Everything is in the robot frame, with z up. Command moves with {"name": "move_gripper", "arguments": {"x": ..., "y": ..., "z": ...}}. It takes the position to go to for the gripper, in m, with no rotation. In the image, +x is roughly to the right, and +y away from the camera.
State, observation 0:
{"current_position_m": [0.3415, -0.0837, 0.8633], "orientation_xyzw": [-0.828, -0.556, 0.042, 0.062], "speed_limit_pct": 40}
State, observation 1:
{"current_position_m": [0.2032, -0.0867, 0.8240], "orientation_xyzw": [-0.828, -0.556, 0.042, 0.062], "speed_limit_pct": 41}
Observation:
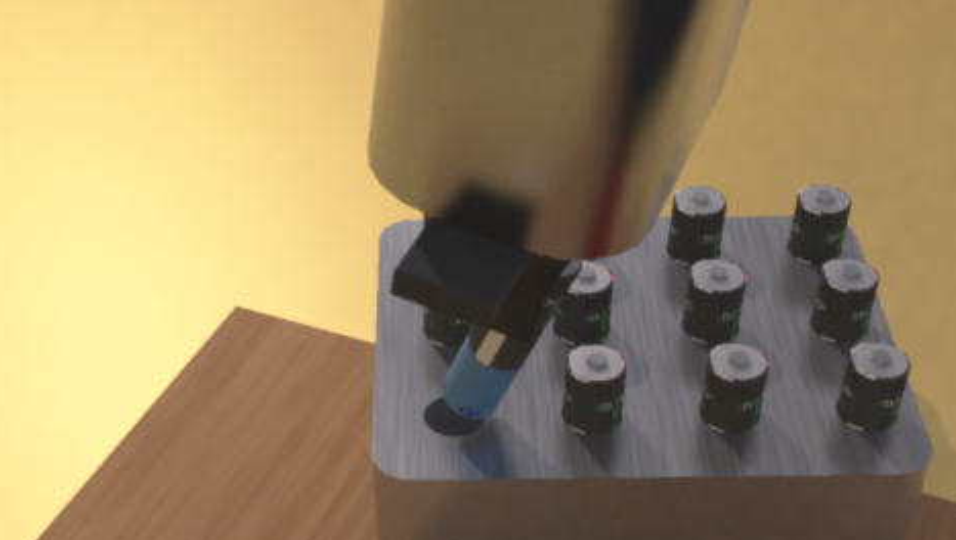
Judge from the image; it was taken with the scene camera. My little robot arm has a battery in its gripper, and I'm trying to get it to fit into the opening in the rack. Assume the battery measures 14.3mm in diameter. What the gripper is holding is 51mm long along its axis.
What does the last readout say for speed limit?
41%

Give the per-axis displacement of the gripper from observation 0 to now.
[-0.1383, -0.0030, -0.0393]

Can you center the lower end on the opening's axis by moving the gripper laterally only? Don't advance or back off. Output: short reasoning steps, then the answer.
Now at [0.2032, -0.0867, 0.8240]
Move by [-0.0036, 0.0000, 0.0000]
x: 0.2032 - 0.0036 = 0.1996
y: -0.0867 + 0.0000 = -0.0867
z: 0.8240 + 0.0000 = 0.8240
Answer: {"name": "move_gripper", "arguments": {"x": 0.1996, "y": -0.0867, "z": 0.8240}}

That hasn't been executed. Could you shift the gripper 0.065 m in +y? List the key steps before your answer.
Now at [0.2032, -0.0867, 0.8240]
Move by [0.0000, 0.0650, 0.0000]
x: 0.2032 + 0.0000 = 0.2032
y: -0.0867 + 0.0650 = -0.0217
z: 0.8240 + 0.0000 = 0.8240
Answer: {"name": "move_gripper", "arguments": {"x": 0.2032, "y": -0.0217, "z": 0.8240}}
